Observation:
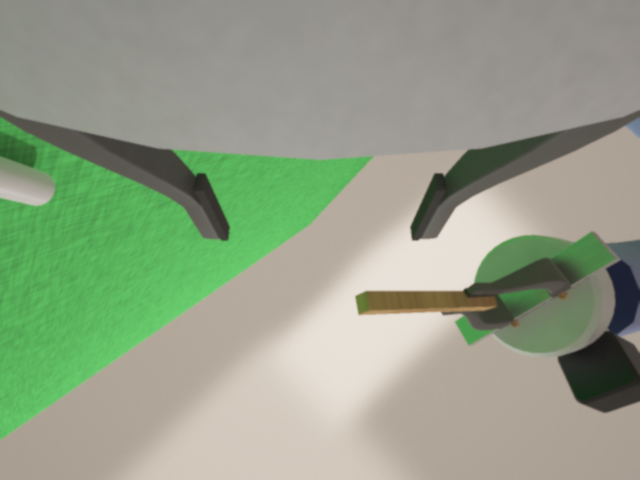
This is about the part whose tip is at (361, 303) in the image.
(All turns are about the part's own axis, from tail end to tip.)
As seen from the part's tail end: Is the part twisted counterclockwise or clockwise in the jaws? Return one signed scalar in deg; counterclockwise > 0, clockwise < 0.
16

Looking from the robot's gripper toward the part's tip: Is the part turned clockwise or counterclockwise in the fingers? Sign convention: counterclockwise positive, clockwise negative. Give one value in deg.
16

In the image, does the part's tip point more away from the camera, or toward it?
toward
